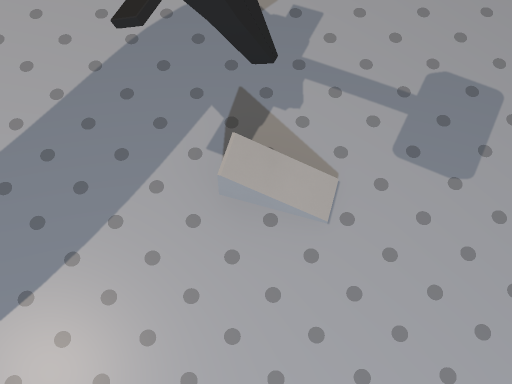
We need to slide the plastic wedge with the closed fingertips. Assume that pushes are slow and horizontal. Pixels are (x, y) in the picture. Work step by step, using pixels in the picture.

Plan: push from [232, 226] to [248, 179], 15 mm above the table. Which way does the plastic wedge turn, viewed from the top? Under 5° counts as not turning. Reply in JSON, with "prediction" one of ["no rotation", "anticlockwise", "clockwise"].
Center of mass: [265, 177]
Looking along the push, its line passes 9 mm left of the center of mass.
Pushing on the left turns it clockwise.
Answer: {"prediction": "clockwise"}
